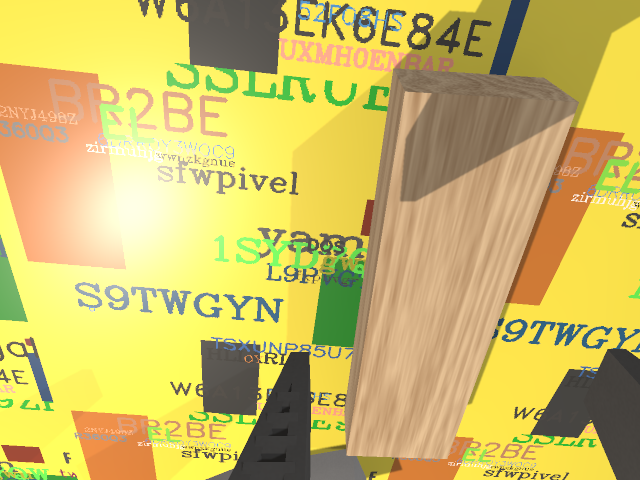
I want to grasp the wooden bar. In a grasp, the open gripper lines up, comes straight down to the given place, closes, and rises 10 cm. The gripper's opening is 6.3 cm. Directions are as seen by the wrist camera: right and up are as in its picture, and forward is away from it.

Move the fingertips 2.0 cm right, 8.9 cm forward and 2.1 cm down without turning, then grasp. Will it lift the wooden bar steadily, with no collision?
No.

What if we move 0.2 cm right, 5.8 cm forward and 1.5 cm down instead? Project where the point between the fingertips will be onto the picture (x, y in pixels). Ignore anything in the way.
[411, 373]

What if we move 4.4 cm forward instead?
[413, 336]

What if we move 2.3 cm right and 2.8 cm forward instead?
[506, 348]

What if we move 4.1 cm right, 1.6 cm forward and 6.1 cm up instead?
[595, 121]

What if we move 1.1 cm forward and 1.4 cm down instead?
[439, 420]
